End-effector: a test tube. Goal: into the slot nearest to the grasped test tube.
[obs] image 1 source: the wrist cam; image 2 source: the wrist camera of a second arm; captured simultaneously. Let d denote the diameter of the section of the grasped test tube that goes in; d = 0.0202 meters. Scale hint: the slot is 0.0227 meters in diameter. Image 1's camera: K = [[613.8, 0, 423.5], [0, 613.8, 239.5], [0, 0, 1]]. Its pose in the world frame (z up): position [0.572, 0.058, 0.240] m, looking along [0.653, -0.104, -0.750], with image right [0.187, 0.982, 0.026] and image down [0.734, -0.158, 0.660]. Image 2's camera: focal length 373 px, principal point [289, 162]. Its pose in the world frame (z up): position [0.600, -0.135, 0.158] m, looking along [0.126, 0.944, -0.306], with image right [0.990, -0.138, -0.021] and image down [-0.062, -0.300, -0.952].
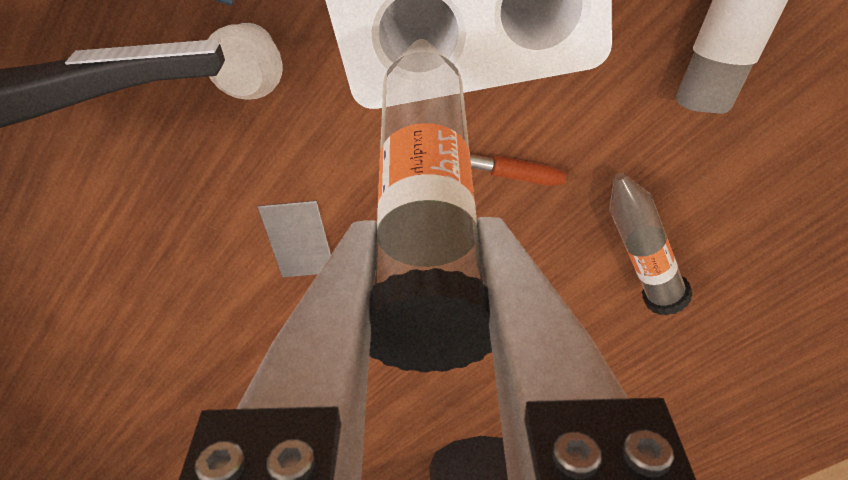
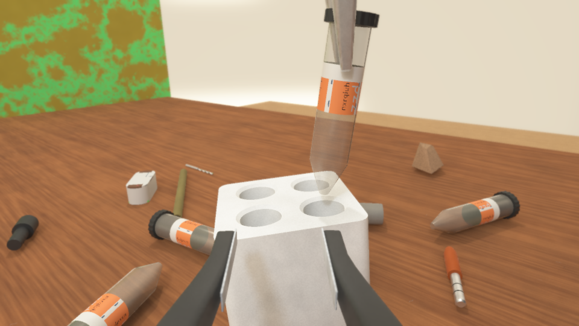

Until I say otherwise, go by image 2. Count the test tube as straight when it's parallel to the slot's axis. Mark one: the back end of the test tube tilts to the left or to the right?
right

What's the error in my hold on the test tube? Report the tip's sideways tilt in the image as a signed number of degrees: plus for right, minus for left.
-12°

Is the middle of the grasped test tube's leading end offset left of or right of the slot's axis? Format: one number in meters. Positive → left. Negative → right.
-0.0006

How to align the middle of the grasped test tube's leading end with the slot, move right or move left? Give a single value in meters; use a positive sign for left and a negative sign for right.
0.0006

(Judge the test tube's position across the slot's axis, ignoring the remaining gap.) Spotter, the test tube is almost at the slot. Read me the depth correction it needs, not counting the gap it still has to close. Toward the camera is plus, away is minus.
+0.7 mm

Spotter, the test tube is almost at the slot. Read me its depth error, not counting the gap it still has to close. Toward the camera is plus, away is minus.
-0.7 mm
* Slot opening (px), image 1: [418, 36]
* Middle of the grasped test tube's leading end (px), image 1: [421, 47]
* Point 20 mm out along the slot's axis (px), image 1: [419, 63]
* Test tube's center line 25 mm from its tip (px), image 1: [423, 103]
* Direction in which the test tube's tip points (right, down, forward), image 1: [-0.02, -0.76, 0.65]
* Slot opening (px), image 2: [323, 205]
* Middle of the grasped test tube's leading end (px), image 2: [323, 193]
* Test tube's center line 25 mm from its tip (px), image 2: [330, 149]
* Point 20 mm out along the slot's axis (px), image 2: [321, 171]
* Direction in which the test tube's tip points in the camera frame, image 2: [-0.12, 0.94, 0.32]
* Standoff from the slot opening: 0.0072 m
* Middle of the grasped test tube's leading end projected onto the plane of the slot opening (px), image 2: [324, 205]
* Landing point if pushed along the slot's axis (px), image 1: [421, 38]
